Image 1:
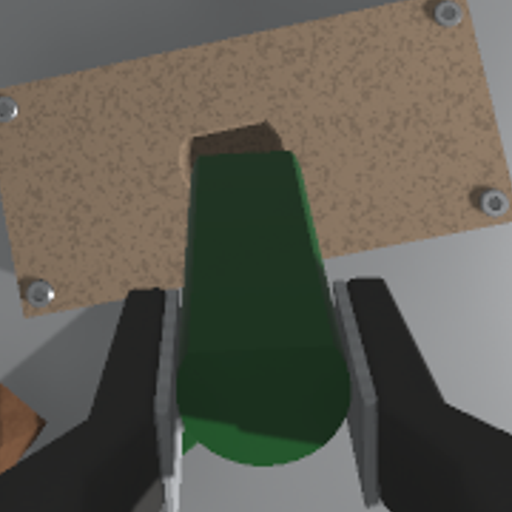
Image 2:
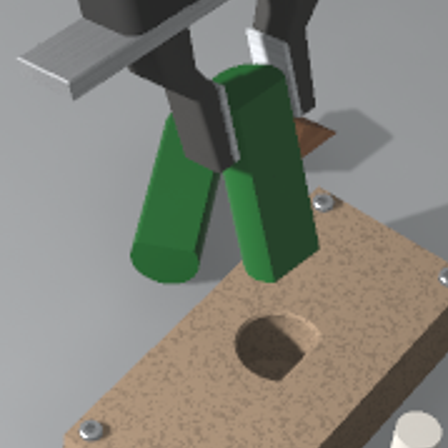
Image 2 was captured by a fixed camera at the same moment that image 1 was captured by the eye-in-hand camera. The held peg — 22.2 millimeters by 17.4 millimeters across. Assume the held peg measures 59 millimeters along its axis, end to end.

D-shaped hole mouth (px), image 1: (232,160)
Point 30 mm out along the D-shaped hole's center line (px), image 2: (287,278)
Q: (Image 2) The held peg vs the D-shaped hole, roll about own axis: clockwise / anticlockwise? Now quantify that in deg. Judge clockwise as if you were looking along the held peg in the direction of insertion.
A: Clockwise, 9.2 deg
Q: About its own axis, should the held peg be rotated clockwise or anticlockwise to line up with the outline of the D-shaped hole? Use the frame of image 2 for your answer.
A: Anticlockwise
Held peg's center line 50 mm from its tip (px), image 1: (259,347)
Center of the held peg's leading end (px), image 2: (282,258)
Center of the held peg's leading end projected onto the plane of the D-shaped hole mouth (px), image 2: (270,355)
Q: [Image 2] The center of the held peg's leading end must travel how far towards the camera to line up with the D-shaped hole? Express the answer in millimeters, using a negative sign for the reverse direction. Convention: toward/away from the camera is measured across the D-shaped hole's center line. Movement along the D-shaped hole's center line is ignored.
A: -4.2
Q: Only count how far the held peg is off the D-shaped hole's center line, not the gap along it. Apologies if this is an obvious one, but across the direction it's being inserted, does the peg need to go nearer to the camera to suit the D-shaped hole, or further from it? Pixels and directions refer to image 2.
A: further
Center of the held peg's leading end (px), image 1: (246,182)
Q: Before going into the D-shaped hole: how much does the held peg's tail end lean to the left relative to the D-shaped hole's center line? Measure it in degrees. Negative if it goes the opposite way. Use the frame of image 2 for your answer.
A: 15.1
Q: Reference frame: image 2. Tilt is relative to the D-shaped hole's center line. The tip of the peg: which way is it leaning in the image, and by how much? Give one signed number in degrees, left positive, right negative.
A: -15.1°
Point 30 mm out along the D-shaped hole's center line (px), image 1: (226,178)
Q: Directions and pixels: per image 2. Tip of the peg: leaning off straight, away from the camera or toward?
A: Toward
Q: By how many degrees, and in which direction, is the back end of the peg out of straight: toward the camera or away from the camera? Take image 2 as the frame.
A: 9.6°, away from the camera
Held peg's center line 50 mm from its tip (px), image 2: (251,113)
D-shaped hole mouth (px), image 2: (279,345)
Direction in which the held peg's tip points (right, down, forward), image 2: [0.19, 0.85, 0.49]
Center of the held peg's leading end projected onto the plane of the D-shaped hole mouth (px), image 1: (250,156)
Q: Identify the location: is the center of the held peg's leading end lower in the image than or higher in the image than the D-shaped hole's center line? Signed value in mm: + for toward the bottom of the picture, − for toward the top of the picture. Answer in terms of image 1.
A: -1.1
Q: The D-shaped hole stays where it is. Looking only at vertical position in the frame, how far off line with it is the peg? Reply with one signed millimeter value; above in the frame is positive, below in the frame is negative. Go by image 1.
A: +1.1 mm
